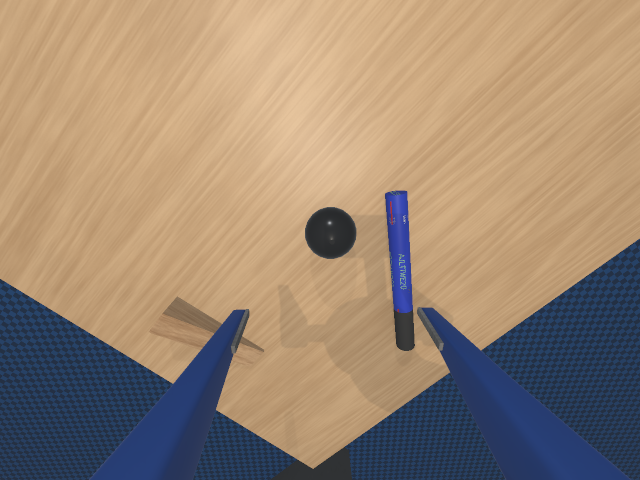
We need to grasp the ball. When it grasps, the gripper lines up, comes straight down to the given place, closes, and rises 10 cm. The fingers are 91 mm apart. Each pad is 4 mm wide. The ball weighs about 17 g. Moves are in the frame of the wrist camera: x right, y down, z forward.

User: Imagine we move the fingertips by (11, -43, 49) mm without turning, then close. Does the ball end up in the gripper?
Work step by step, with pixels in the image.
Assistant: Open fingertips: (281, 234) and (407, 233)
Their height above the table: 22 mm
Way in: clear.
The fingers overlap it by 16 mm from their tips.
Width at the pads: 36 mm
Once gripped, the pads press on it about 10° from head-on.
Weight: about 17 g
Center of mass: (330, 233), 1 mm horizontally from the middle of where it's gripped
The pads can hold that.
Answer: Yes.

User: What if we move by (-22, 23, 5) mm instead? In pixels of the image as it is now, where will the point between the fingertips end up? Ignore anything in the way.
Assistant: (294, 349)

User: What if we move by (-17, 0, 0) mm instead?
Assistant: (303, 310)

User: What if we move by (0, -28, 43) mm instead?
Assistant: (330, 254)
